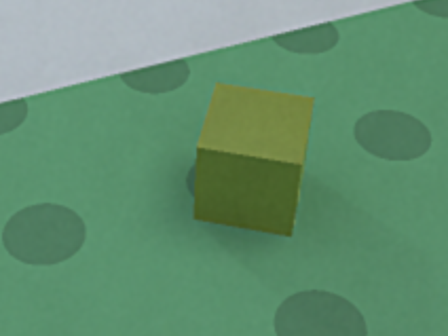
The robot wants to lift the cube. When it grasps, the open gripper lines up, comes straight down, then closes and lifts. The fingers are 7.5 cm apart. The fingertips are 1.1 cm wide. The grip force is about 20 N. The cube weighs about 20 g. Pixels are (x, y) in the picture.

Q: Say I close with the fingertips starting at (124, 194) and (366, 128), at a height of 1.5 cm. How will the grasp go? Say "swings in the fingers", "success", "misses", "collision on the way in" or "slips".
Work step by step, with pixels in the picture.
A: Way in: clear.
The fingers overlap it by 1.3 cm from their tips.
Width at the pads: 3.8 cm
Once gripped, the pads press on it head-on.
Weight: about 20 g
Center of mass: (253, 158), 0.2 cm horizontally from the middle of where it's gripped
The pads can hold that.
Answer: success
